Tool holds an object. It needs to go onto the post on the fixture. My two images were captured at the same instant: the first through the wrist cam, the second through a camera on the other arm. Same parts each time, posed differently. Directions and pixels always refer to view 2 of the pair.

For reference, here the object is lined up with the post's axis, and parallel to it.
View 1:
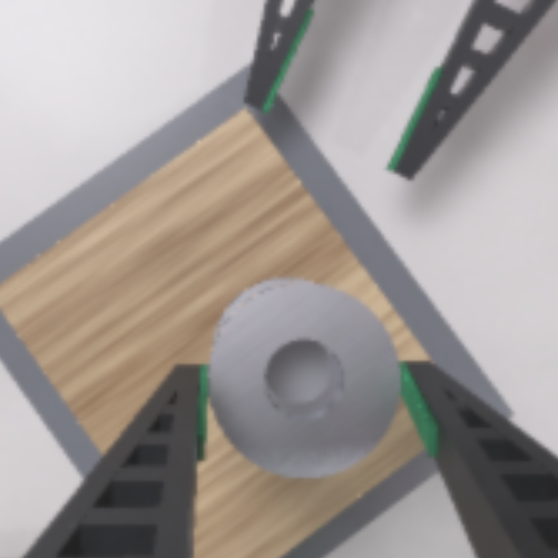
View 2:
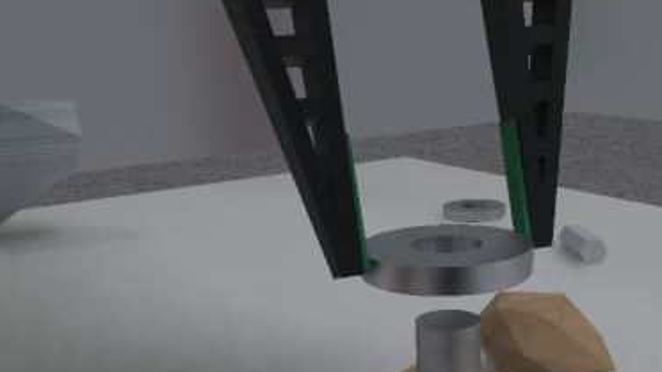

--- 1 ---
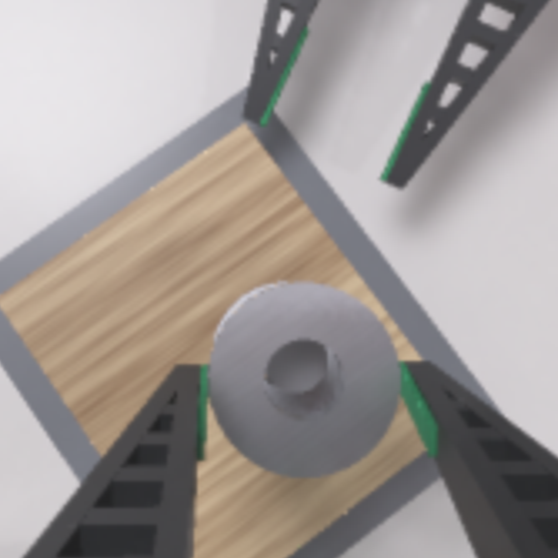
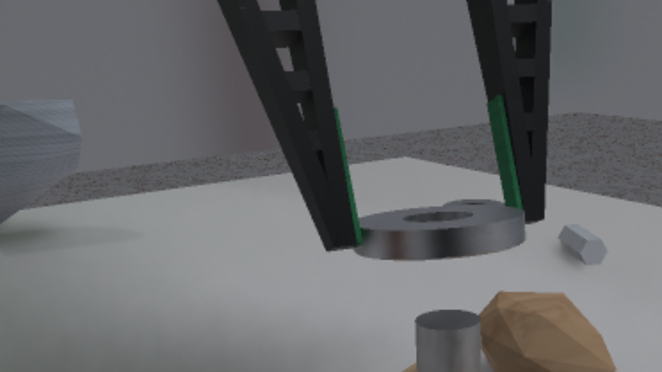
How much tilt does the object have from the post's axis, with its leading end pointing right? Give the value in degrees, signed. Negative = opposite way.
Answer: 2

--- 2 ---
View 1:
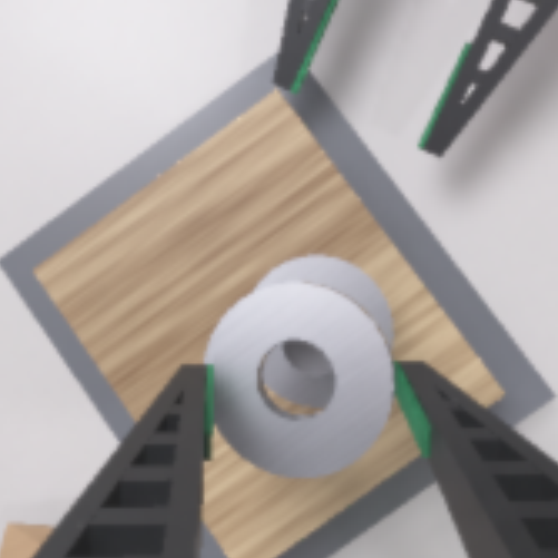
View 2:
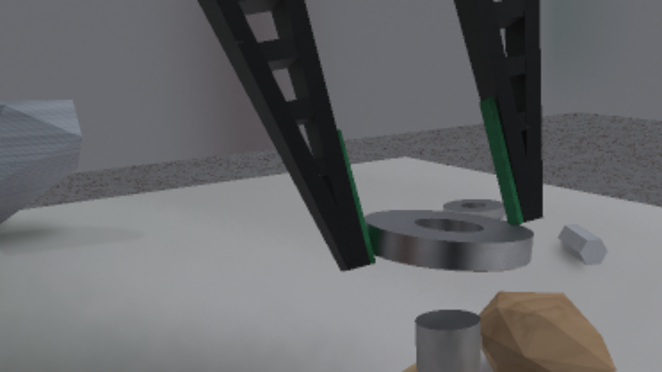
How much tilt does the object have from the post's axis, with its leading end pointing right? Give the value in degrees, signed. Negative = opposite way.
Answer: -7
